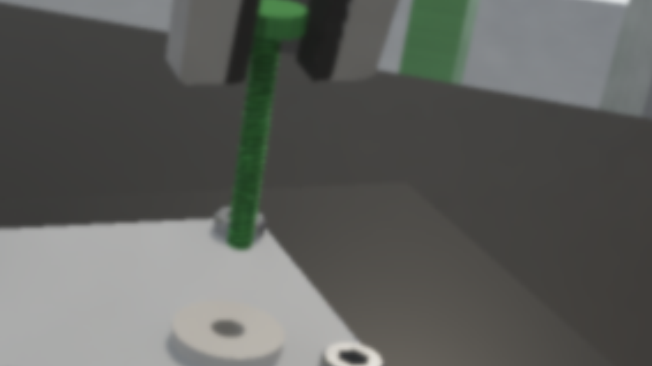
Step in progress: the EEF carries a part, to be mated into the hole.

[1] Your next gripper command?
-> It's lined up and straight, so push it straight in.
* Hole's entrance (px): [228, 328]
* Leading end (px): [239, 245]
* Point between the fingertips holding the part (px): [270, 74]
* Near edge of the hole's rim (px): [227, 337]
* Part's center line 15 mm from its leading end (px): [257, 114]
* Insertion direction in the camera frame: [-0.07, 0.88, 0.46]
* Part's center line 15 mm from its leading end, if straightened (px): [257, 114]
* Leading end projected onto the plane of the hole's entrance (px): [227, 328]
